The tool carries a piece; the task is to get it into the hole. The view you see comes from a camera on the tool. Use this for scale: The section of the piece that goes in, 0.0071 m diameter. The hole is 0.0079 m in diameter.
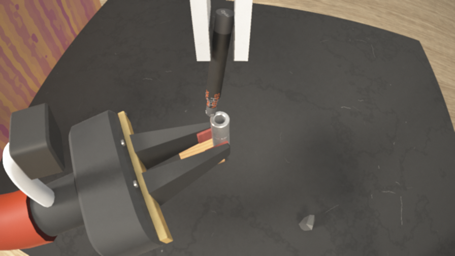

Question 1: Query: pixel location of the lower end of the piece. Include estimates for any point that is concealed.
[210, 112]
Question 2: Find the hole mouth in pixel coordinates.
[219, 119]
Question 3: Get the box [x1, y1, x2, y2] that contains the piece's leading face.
[205, 109, 215, 116]
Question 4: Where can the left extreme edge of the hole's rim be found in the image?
[214, 119]
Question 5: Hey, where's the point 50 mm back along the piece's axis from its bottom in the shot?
[219, 53]
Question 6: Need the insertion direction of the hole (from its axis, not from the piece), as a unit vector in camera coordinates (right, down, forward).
[0.00, 0.52, 0.85]
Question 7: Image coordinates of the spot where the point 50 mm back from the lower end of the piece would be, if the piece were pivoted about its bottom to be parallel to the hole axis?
[206, 60]
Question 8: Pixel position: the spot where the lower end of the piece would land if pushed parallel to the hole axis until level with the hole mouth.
[210, 113]
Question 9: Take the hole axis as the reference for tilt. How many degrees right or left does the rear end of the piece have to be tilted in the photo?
9° left.
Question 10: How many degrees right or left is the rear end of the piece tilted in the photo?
9° right.
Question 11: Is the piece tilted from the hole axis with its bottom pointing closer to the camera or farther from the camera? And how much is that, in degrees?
closer, 8°
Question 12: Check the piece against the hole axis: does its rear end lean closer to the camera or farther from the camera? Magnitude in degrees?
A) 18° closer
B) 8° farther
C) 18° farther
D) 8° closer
B
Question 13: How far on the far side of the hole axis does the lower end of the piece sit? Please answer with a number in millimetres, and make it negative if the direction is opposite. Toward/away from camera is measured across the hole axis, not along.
5.1
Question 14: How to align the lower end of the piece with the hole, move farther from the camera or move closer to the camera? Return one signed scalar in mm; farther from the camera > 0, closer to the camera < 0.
-5.1
